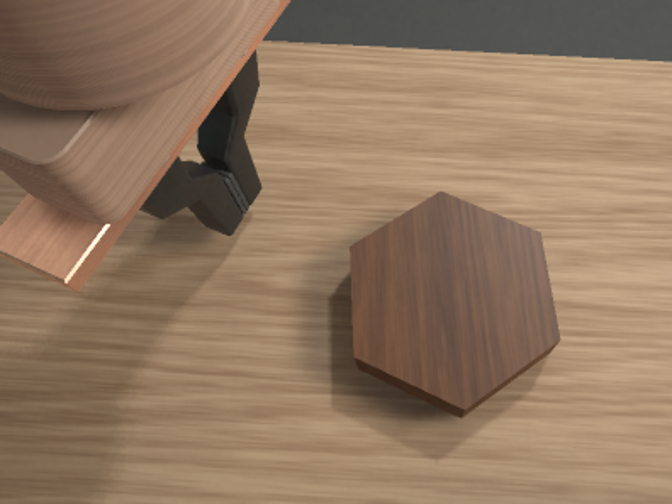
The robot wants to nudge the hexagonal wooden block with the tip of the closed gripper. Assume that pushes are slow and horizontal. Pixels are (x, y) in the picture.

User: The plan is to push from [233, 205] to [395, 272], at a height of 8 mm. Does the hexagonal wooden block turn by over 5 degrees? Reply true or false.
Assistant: false
